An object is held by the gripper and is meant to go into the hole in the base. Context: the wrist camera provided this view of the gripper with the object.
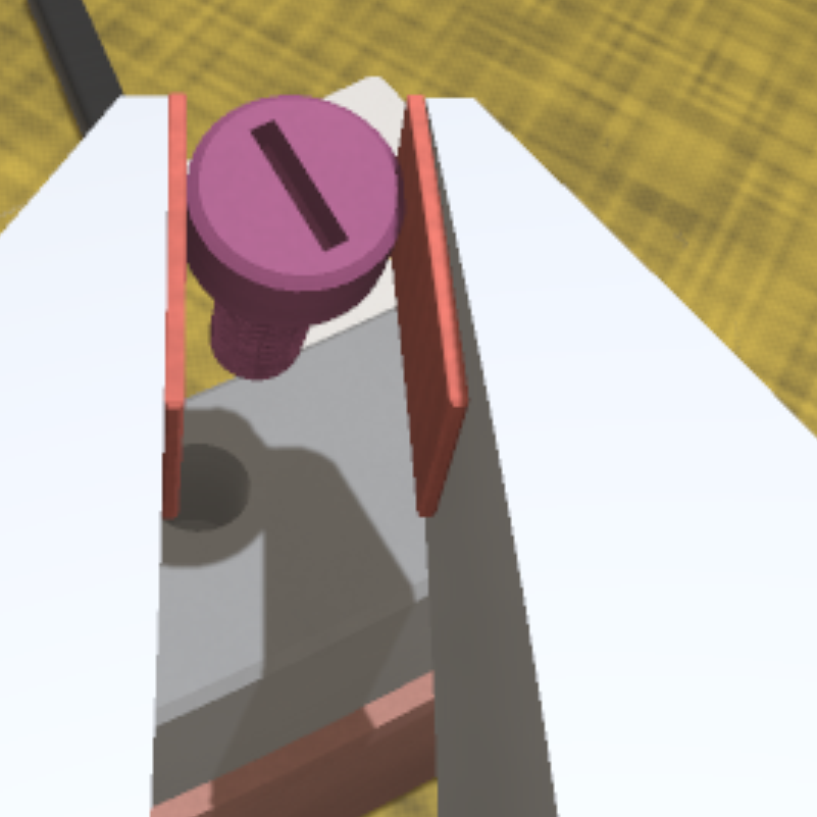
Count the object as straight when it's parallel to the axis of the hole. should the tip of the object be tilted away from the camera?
no
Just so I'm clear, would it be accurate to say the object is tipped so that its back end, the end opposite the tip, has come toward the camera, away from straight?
Yes
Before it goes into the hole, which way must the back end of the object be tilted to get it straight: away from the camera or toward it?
The back end must be tilted 14° away from the camera.
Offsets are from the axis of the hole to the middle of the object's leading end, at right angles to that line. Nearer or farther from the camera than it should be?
farther
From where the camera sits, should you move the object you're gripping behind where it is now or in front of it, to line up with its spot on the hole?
In front
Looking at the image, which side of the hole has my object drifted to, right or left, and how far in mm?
Right, 3.7 mm
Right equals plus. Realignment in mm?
-3.7 mm
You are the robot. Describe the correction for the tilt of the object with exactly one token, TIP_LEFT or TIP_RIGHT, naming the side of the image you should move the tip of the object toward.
TIP_RIGHT
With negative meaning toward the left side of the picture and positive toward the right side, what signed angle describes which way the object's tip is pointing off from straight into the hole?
-4°
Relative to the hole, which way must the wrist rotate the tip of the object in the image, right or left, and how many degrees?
Right, 4 degrees
